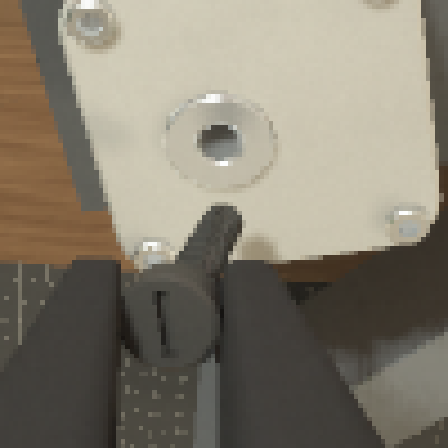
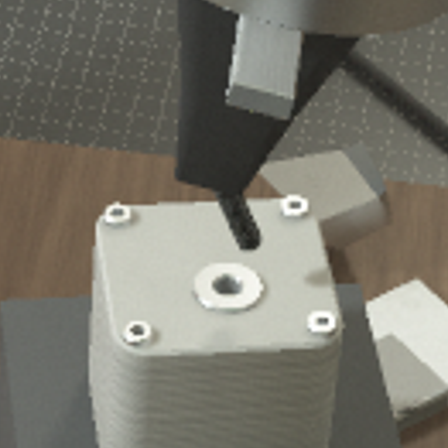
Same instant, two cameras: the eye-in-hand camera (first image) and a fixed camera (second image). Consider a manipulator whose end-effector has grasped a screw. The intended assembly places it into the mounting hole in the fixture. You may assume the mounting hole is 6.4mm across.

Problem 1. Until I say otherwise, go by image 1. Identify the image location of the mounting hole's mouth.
[219, 145]

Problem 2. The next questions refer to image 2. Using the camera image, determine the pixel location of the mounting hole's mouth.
[228, 285]

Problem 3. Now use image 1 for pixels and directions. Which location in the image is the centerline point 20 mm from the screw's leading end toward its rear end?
[196, 270]

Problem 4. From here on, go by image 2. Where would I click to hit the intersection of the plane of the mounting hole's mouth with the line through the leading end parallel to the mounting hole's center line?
[246, 283]

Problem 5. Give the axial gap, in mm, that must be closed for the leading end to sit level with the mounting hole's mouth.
13 mm

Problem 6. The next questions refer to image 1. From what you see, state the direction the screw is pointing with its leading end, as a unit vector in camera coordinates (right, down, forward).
[0.23, -0.10, 0.97]

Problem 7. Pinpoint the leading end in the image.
[223, 222]

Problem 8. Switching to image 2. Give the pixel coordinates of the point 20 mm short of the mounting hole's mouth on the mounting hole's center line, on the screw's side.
[233, 220]

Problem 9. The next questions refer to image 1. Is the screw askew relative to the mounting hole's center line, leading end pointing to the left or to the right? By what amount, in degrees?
8.3° right

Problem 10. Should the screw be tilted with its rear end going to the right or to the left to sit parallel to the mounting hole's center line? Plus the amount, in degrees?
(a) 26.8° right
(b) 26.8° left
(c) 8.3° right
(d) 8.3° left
c

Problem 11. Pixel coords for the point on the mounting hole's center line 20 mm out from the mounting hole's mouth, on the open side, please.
[214, 229]

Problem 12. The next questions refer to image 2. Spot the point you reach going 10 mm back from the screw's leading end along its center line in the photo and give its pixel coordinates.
[238, 214]

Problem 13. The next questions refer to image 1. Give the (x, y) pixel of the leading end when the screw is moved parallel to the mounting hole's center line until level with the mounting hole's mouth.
[225, 169]

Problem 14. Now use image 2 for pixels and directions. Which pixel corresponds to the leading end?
[250, 242]

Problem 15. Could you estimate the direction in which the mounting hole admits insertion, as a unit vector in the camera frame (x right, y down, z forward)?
[-0.05, 0.79, 0.62]

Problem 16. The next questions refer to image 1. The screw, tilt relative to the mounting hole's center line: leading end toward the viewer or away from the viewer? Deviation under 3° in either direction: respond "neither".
away

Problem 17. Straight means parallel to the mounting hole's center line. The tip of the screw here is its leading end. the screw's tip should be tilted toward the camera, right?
yes

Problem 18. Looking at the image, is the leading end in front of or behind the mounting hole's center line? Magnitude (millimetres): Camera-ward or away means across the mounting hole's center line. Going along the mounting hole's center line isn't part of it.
4 mm behind

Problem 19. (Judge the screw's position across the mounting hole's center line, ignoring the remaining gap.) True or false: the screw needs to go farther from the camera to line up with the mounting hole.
False

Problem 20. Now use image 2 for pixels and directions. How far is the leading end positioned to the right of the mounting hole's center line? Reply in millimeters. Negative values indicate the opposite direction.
4

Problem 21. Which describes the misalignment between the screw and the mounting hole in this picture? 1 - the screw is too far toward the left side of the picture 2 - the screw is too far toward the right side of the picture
2
